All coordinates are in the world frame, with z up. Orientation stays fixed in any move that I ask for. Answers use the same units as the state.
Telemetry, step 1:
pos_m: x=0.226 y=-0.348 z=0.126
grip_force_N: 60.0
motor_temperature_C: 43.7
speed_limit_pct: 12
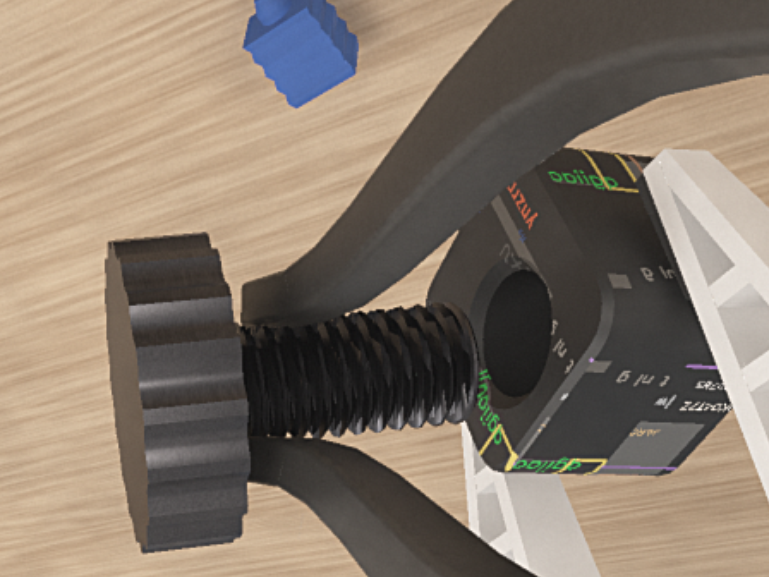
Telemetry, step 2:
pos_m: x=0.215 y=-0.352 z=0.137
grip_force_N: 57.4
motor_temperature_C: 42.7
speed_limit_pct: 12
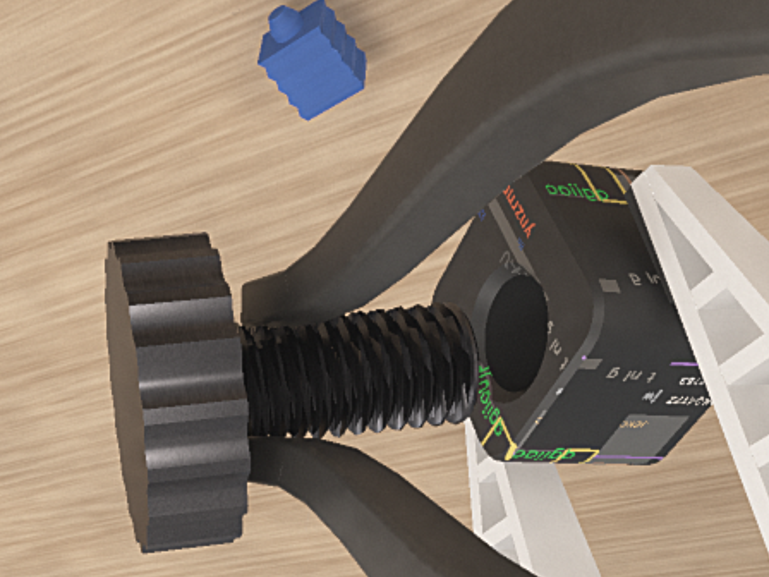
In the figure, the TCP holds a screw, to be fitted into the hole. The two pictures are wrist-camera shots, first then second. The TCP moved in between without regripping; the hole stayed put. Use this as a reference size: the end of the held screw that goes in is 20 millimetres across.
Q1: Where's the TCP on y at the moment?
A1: -0.352 m
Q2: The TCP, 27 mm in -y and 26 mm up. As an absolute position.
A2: x=0.215 y=-0.379 z=0.163
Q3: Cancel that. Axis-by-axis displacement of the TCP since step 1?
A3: x=-0.011 y=-0.004 z=0.011
